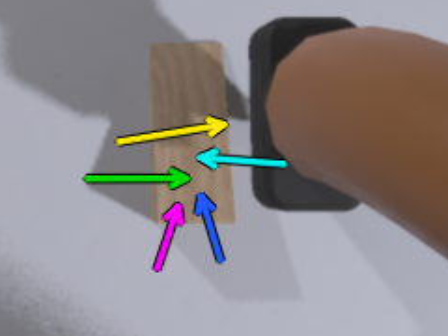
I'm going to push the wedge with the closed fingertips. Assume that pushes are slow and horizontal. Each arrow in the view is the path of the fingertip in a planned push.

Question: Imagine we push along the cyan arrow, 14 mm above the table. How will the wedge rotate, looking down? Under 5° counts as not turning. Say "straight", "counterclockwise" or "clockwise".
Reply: straight
